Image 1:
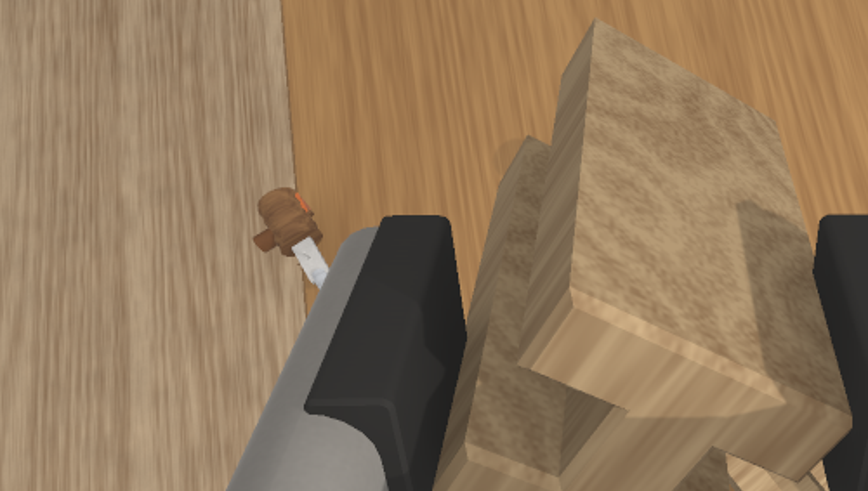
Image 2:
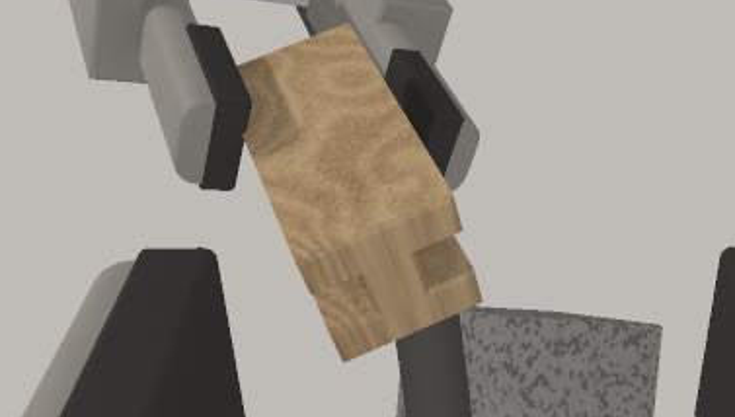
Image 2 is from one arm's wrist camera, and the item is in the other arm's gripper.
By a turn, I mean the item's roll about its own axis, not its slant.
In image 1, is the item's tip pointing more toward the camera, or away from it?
Away
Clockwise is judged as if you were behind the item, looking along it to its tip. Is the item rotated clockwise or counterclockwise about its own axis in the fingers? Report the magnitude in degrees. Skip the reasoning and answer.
30.7 degrees clockwise
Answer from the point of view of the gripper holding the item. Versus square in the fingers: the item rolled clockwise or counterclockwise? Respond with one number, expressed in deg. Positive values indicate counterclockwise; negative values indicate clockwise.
-30.7
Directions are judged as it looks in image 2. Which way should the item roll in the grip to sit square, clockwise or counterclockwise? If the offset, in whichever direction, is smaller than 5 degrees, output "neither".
Clockwise
